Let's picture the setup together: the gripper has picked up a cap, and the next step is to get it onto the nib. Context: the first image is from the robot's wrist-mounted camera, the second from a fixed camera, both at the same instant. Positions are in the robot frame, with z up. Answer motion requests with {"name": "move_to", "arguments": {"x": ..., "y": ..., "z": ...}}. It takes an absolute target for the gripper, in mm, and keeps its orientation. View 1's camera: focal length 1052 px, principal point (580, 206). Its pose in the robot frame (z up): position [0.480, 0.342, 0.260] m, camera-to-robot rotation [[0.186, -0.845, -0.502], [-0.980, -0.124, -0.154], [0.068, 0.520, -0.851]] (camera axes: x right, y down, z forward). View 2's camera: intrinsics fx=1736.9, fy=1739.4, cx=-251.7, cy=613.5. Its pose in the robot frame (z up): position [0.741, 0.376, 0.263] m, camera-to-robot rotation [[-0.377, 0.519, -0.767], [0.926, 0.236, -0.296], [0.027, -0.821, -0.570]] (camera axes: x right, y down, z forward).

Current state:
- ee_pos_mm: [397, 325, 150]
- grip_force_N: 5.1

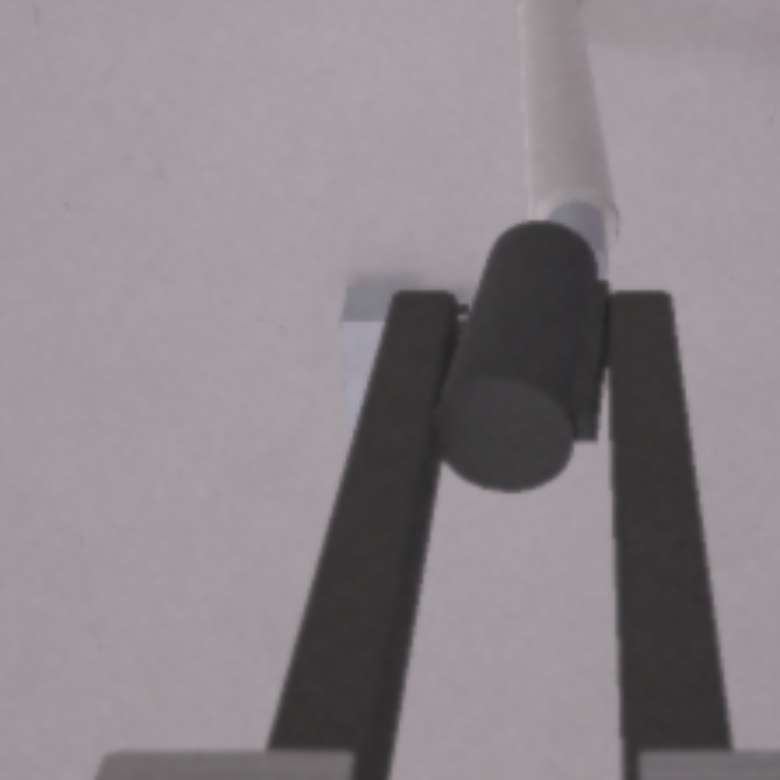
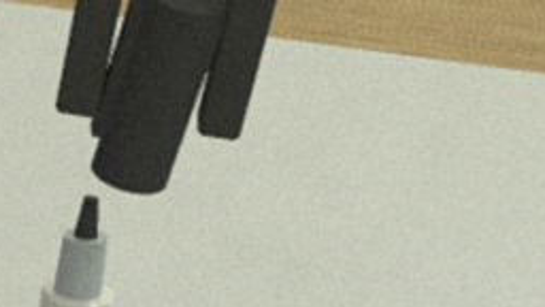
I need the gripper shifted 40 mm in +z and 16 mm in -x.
{"name": "move_to", "arguments": {"x": 381, "y": 325, "z": 190}}
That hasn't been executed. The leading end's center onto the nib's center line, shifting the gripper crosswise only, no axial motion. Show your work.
Now at [397, 325, 150]
Move by [-12, -9, 0]
x: 397 - 12 = 385
y: 325 - 9 = 316
z: 150 + 0 = 150
Answer: {"name": "move_to", "arguments": {"x": 385, "y": 316, "z": 150}}
